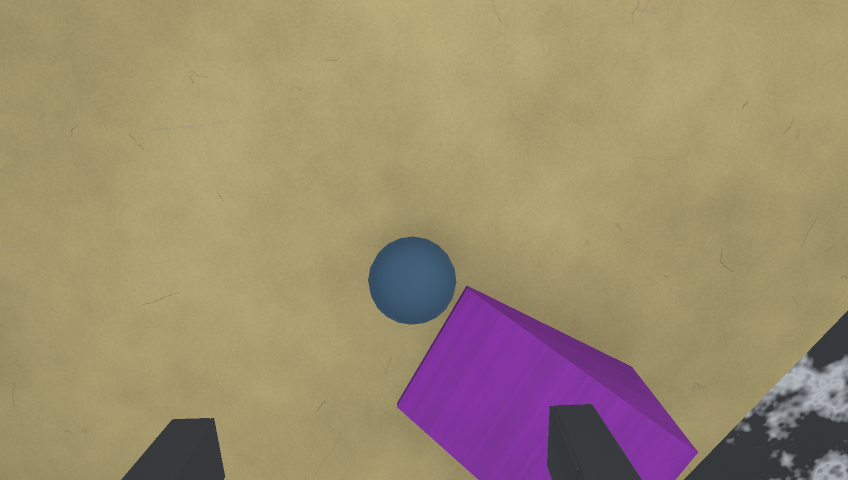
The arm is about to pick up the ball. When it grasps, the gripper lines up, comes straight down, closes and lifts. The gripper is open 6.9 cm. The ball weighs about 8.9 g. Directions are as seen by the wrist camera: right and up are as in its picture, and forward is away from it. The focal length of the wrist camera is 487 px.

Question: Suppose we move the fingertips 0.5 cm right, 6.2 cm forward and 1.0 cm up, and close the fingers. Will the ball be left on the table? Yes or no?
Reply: Yes
